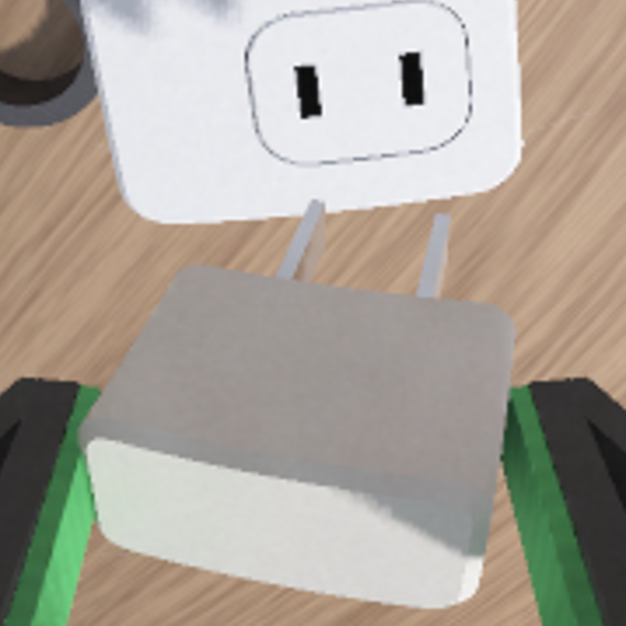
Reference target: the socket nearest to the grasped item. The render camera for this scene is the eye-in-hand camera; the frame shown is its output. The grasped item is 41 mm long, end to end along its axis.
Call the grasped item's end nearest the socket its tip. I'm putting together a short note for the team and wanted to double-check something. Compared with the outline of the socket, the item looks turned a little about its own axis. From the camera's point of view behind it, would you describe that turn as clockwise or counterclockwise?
Clockwise
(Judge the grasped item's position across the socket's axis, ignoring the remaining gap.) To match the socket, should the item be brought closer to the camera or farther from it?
Closer
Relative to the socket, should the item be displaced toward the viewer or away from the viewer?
Toward the viewer
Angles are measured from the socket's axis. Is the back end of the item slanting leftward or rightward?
It slants leftward.
